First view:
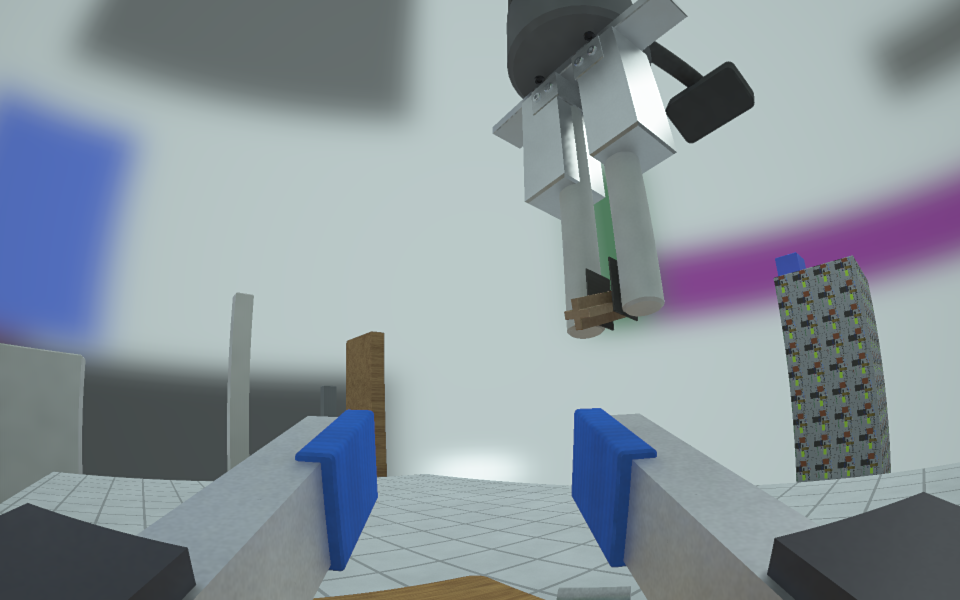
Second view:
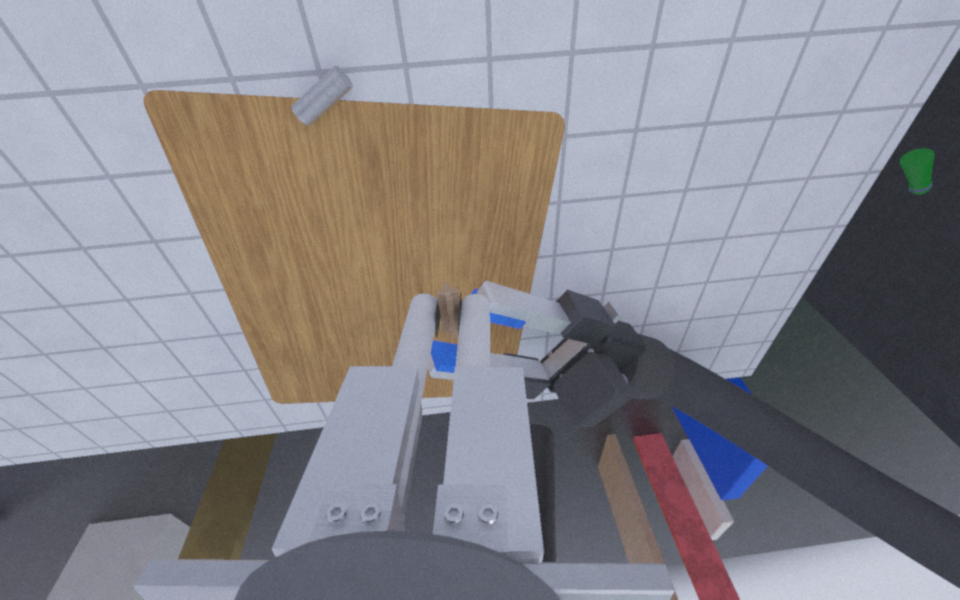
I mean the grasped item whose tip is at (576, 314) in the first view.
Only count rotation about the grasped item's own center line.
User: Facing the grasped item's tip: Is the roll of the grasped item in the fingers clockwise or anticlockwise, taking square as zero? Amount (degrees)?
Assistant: clockwise, 13°
